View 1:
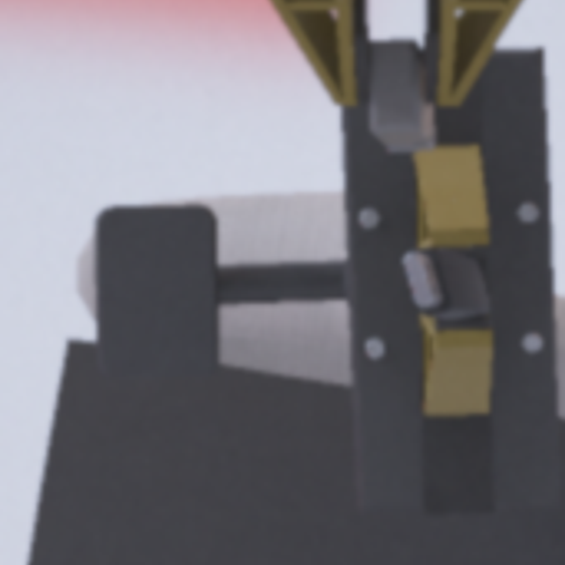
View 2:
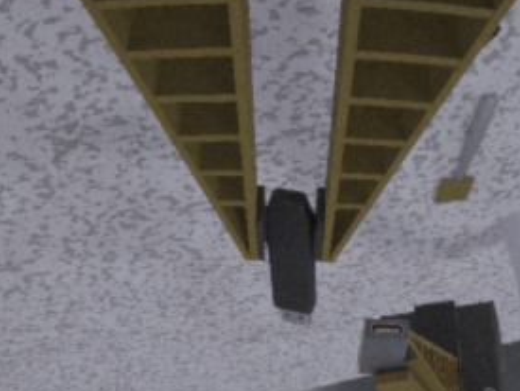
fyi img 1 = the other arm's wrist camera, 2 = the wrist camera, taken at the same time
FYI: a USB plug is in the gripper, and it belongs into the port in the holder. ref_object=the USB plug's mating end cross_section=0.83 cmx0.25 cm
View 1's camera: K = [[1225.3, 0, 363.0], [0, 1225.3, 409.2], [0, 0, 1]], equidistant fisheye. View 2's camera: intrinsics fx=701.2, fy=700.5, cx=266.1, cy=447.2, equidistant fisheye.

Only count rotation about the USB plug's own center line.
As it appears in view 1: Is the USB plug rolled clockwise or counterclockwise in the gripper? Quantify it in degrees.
counterclockwise, 15.0°

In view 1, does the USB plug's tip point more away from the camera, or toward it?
toward

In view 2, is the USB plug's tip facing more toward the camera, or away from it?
away

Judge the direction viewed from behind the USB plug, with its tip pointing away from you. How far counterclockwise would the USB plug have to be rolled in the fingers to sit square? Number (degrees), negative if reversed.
+15.0

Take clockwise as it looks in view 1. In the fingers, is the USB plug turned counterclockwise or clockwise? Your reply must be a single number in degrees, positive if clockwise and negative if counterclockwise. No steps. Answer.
-15.0
